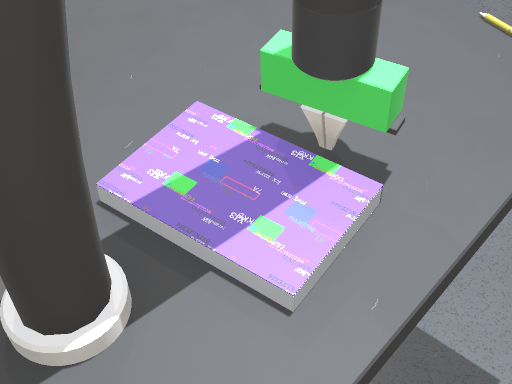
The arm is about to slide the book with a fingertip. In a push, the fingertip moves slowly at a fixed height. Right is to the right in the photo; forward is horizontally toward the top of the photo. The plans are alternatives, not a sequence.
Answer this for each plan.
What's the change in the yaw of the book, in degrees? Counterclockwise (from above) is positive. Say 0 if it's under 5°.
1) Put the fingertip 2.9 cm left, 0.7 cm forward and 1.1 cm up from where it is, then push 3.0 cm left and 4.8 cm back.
0
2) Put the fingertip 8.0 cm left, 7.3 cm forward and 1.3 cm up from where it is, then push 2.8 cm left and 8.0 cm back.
15
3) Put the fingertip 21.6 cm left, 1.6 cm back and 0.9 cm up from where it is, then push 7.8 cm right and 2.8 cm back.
0
